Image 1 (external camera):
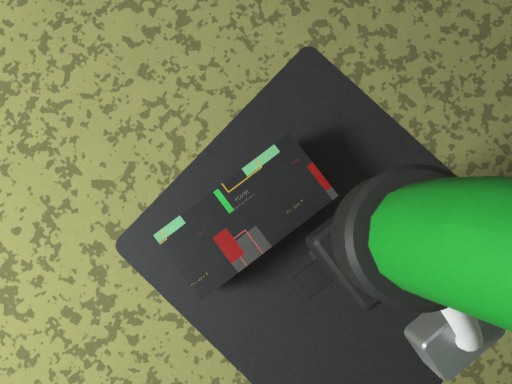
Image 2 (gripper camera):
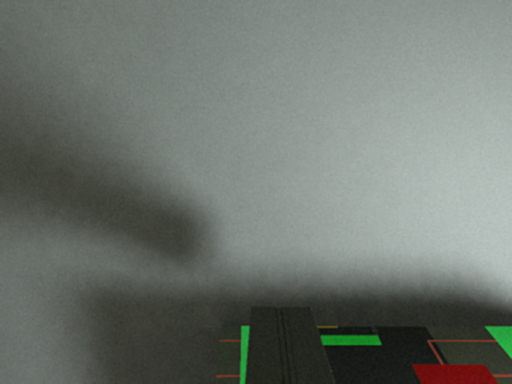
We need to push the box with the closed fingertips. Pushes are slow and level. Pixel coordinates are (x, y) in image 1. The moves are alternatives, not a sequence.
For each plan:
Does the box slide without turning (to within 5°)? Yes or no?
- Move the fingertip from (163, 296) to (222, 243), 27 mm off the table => Yes
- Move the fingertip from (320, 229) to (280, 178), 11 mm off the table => No
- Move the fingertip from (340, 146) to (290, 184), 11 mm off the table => Yes
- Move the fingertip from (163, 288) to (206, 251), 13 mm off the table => Yes
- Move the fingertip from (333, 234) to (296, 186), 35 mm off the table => No
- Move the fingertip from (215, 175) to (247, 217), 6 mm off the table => Yes
